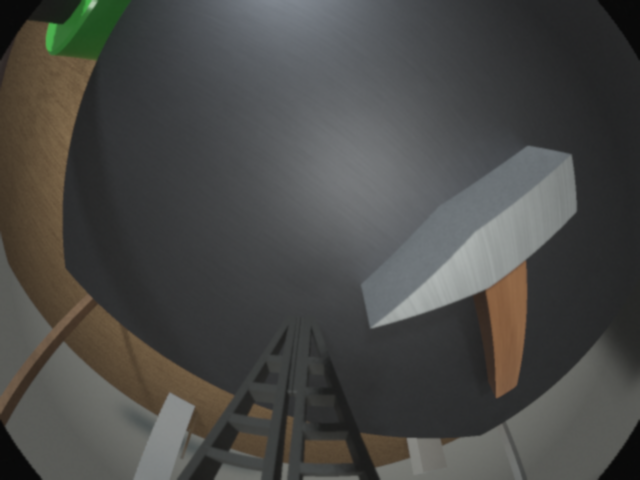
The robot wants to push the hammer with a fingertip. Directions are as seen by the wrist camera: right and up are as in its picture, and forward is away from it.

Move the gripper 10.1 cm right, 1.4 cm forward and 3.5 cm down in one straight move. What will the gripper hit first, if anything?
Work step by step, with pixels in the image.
Path of the gripper's tip: (301, 319) to (456, 351)
Height above the table: 1.5 cm to 1.5 cm
Nothing is in the way.
Answer: Nothing
